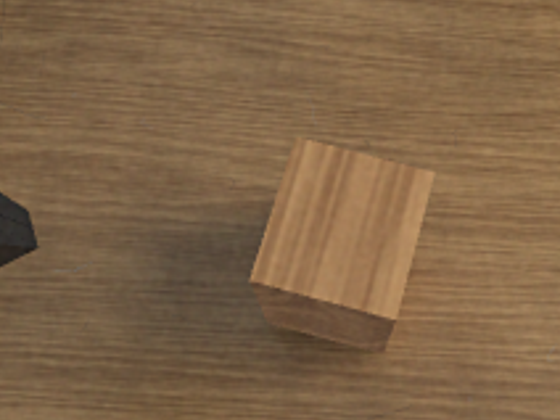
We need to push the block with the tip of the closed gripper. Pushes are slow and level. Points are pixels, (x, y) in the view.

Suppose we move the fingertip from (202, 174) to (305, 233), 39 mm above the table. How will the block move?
It slides along with almost no turn.
